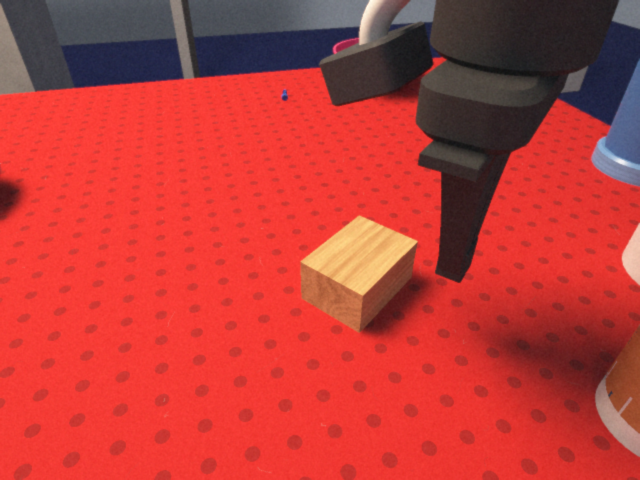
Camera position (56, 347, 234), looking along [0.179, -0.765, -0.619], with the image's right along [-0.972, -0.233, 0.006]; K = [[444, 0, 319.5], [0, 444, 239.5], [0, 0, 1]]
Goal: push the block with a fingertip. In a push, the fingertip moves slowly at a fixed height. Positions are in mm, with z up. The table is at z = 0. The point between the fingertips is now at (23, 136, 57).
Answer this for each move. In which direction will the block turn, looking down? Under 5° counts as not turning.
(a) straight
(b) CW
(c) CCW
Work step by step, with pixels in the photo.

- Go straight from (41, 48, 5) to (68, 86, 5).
Center of mass: (359, 270)
Path: (419, 243) to (381, 268)
The line of the push goes through the center of mass.
That leaves almost no lever to turn it.
Answer: a
